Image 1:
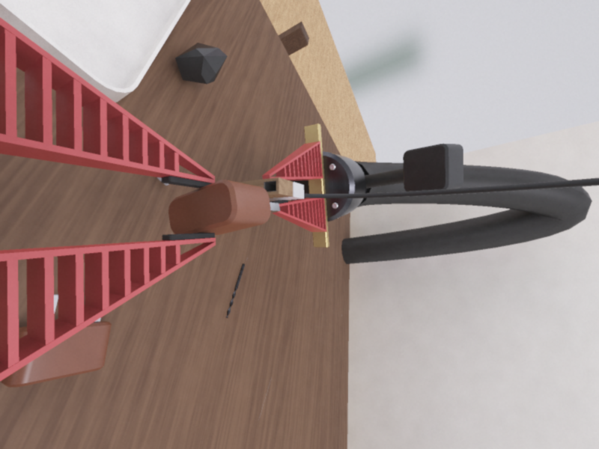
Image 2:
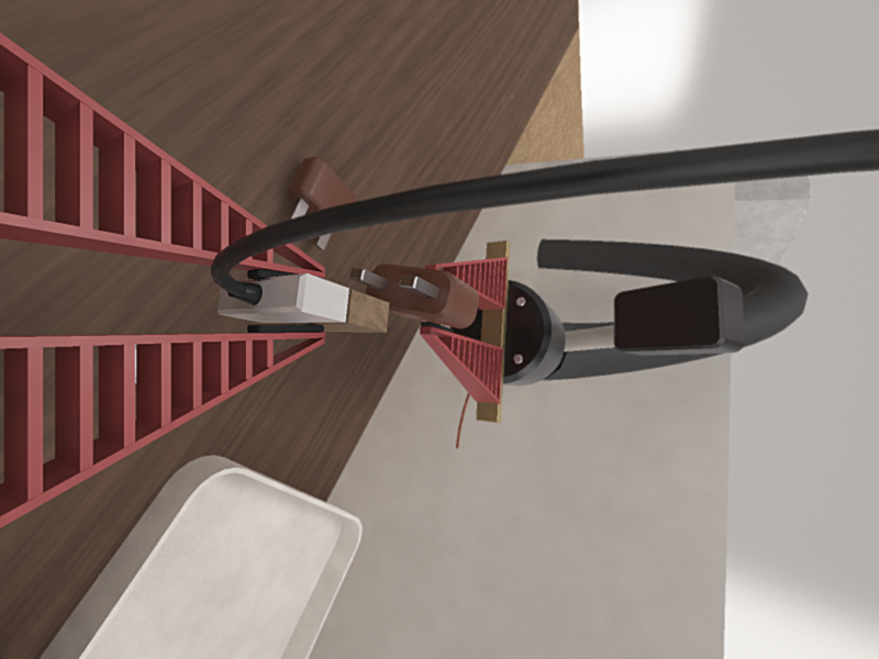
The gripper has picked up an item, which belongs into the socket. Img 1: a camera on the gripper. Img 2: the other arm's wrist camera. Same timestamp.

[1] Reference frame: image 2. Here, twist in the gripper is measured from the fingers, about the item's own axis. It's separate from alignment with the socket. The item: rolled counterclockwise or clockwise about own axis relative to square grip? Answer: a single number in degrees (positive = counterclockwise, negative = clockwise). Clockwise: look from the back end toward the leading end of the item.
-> +10

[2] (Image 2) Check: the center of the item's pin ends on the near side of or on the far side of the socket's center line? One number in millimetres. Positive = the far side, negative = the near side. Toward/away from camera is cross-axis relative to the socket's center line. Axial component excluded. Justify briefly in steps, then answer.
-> Image 2: leading end at x=380, y=277, socket at x=346, y=318
Image 1: leading end at x=258, y=213, socket at x=254, y=188
Let g be the gap along the axis, d the offset away from image 2's camera, and s the offset downward in image 2
s ≈ -16.4 mm
In image 2 it looks 7.2 mm out along the axis: 0.7 g - 0.71 d - 0.07 s = 7.2
In image 1 it looks -4.6 mm out along the axis: 0.61 g + 0.68 d + 0.41 s = -4.6
Solving: g = 6.2 mm, d = -2.4 mm
Final answer: -2.4

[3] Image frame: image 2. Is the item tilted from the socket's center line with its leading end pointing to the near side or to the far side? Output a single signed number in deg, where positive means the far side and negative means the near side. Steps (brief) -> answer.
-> Leading end at x=380, y=277
30 mm back along its center line: x=424, y=297
If it were straight, that would be at x=426, y=297
The difference has a component of 1.5 px to the far side
At about 2.06 px/mm, that's 1.5 / 2.06 = 0.7 mm
Its back end leans asin(0.7 / 30) = 1° that way, so its leading end points to the near side
Final answer: -1

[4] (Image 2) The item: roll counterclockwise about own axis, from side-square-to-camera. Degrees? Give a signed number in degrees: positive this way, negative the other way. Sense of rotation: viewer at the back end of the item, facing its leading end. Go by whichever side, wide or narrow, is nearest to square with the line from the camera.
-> -13

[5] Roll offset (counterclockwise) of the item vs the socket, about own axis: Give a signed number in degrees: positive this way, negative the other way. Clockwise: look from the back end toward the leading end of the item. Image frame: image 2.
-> +10
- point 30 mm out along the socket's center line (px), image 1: x=215, y=180
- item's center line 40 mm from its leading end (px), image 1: x=198, y=209
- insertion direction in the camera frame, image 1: [0.47, 0.00, 0.88]
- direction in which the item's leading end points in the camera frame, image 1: [0.49, 0.00, 0.87]
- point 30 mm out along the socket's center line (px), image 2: x=399, y=331
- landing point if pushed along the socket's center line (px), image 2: x=368, y=271
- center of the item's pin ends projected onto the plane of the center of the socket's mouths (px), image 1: x=264, y=213
